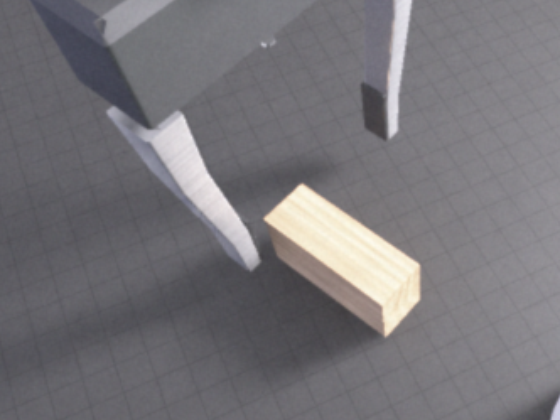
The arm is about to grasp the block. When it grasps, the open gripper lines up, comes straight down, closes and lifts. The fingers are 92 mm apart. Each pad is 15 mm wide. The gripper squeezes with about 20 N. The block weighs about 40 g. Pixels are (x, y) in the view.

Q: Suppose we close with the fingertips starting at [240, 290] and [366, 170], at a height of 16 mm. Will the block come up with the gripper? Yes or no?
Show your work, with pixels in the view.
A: Way in: clear.
The fingers overlap it by 18 mm from their tips.
Width at the pads: 26 mm
Once gripped, the pads press on it head-on.
Weight: about 40 g
Center of mass: [343, 260], 28 mm horizontally from the middle of where it's gripped
The pads can hold that.
Answer: Yes
